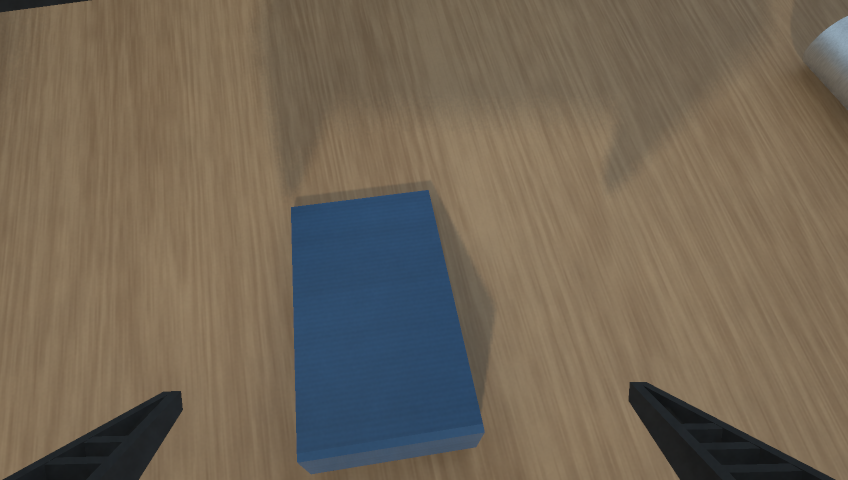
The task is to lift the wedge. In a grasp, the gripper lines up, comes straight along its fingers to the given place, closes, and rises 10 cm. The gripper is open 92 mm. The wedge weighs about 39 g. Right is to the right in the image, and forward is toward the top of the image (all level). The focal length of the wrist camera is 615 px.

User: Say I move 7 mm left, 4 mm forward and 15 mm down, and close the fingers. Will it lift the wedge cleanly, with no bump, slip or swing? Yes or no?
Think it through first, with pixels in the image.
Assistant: Open fingertips: [177, 398] and [576, 390]
Their height above the table: 27 mm
Way in: clear.
Between the pads: nothing. They close 7 mm to the side of it.
Answer: No

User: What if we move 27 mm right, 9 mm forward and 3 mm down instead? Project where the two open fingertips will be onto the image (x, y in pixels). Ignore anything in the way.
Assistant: [318, 359] and [739, 351]

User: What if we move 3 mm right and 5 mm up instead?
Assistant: [190, 394] and [651, 385]
